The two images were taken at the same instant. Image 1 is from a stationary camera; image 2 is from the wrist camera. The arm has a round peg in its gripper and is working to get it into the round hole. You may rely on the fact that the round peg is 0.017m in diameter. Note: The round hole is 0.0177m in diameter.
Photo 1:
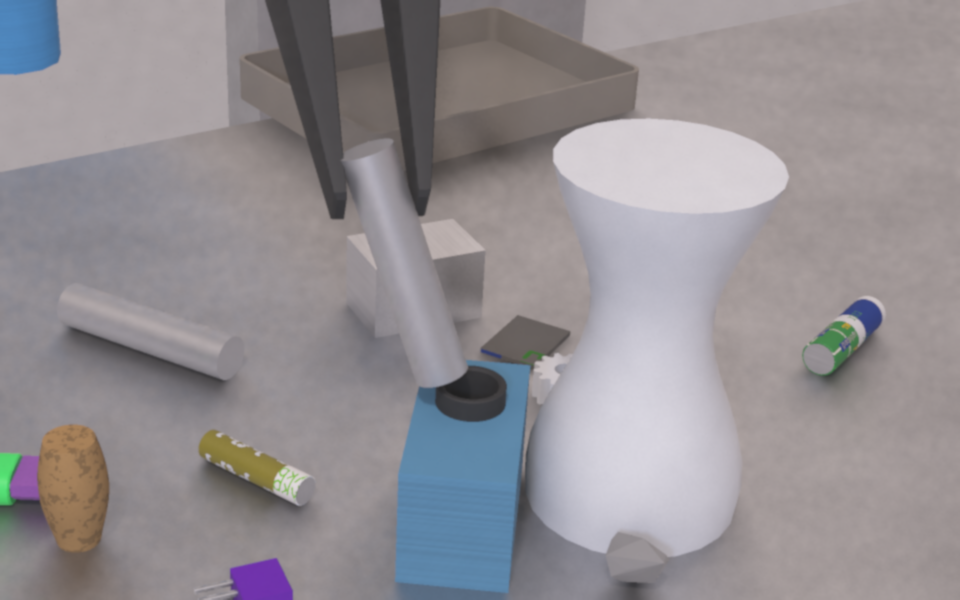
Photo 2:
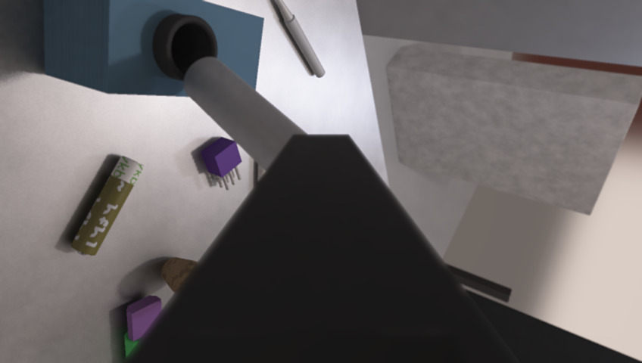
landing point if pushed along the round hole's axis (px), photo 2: (197, 77)
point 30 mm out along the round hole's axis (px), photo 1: (476, 300)
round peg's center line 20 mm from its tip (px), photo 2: (237, 108)
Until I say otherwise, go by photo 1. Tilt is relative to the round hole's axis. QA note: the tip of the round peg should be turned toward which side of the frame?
Left
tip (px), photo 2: (205, 79)
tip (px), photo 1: (442, 374)
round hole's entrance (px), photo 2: (193, 50)
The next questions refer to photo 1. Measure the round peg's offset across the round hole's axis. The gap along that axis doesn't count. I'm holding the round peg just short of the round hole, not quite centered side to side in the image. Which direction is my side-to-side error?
Leftward.
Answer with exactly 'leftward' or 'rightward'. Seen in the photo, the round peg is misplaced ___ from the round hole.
leftward
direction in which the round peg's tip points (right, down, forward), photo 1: [0.29, 0.89, 0.36]
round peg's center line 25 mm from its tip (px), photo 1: (418, 303)
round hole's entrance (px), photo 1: (471, 383)
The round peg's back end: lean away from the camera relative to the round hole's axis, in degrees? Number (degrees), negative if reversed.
7.0
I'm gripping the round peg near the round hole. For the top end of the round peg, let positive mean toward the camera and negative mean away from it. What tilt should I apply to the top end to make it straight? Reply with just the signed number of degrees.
7.0
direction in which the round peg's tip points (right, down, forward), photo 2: [-0.66, -0.60, 0.45]
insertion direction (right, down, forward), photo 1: [-0.05, 0.87, 0.48]
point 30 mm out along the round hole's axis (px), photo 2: (257, 61)
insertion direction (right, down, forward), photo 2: [-0.82, -0.28, 0.50]
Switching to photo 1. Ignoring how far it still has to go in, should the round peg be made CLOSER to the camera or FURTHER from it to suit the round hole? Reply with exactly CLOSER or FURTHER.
FURTHER
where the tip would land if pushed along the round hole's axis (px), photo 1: (441, 385)
